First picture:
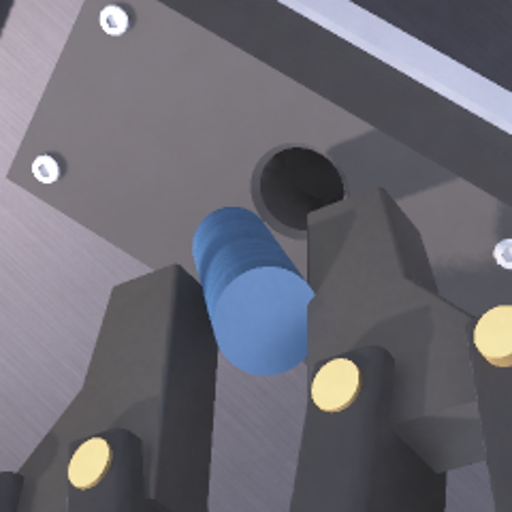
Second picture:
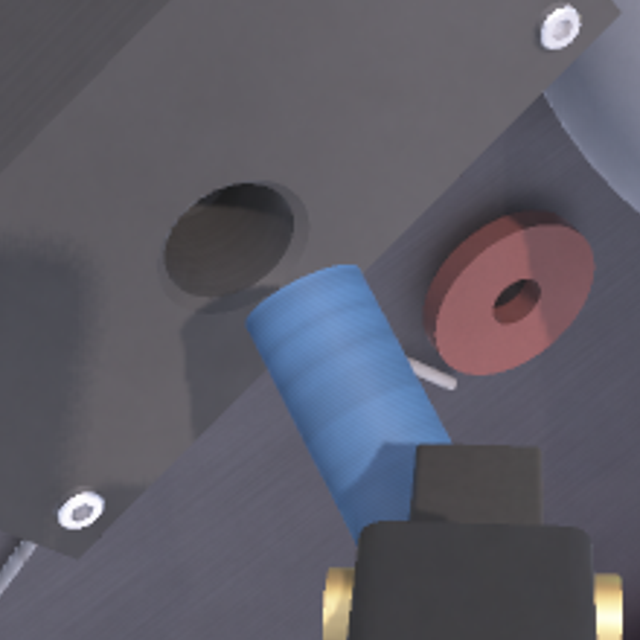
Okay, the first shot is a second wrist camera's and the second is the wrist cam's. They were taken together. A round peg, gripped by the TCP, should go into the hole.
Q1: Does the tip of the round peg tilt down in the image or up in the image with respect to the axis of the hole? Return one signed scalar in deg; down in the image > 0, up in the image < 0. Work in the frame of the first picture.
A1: 14

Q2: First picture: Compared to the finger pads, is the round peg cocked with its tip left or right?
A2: Left

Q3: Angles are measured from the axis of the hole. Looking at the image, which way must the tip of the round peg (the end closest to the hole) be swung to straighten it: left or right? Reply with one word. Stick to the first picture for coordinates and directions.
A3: right

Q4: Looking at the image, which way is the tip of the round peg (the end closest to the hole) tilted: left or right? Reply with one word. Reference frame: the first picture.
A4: left

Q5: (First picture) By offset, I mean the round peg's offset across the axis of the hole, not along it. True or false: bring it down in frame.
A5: False
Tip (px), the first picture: (231, 245)
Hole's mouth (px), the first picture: (299, 191)
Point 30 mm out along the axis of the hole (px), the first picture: (228, 284)
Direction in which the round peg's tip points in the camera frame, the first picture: [-0.15, 0.04, 0.99]
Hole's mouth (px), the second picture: (235, 248)
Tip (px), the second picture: (303, 297)
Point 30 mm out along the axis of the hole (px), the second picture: (394, 471)
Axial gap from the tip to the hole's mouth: 14.5 mm
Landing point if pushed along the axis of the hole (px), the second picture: (230, 198)
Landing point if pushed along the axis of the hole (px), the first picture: (265, 204)
